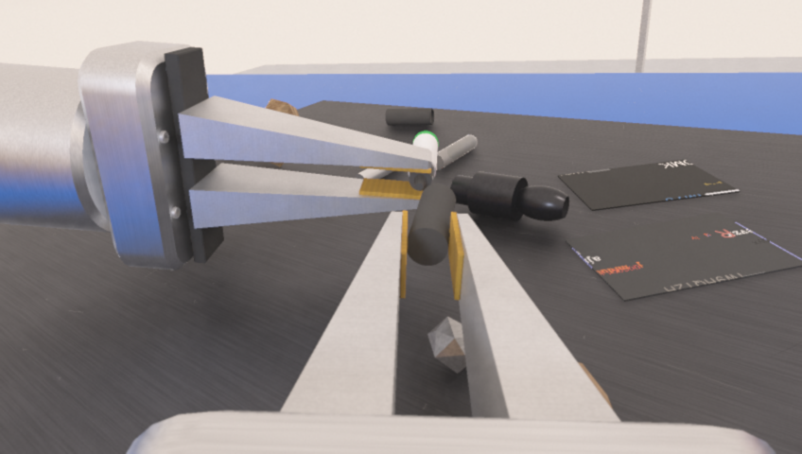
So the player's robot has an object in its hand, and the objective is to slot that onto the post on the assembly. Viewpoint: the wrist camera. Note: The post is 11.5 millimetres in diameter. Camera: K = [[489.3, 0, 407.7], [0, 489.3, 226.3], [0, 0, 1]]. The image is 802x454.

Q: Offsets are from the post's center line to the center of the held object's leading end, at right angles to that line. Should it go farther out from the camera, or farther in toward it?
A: Farther in toward the camera, 3.5 mm.

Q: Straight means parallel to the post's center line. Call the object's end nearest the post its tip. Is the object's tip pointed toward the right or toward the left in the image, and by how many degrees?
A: Toward the right, 4°

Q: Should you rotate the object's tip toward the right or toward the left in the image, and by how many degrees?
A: Toward the left, 4°

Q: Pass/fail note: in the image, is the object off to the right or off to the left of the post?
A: Off to the right
